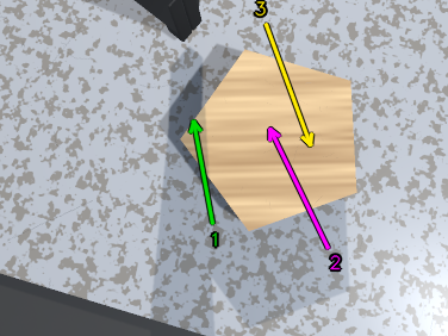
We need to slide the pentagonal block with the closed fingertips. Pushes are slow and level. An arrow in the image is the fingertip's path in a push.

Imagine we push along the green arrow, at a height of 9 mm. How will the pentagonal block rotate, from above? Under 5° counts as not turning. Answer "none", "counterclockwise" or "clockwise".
clockwise
